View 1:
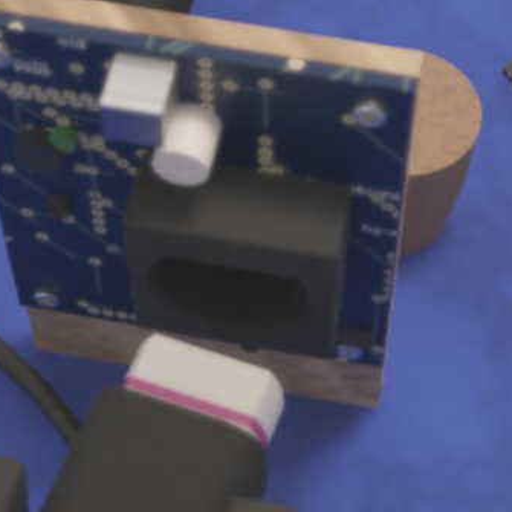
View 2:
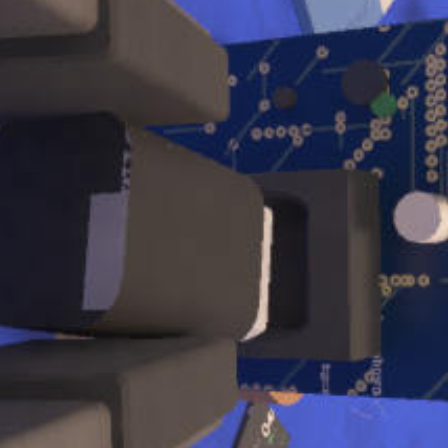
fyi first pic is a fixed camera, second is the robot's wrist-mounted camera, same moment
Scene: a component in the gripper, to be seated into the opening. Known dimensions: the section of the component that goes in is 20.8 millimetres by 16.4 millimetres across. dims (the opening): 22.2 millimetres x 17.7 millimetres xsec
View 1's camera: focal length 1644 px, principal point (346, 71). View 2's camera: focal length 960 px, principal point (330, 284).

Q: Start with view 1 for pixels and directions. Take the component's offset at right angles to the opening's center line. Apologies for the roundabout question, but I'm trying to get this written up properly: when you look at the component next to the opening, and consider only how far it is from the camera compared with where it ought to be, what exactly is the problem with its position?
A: It's too close to the camera

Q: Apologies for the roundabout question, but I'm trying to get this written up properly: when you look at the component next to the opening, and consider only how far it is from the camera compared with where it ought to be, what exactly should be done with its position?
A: Move it farther from the camera

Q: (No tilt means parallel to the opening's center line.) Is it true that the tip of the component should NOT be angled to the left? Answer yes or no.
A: no

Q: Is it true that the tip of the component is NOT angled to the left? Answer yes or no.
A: yes
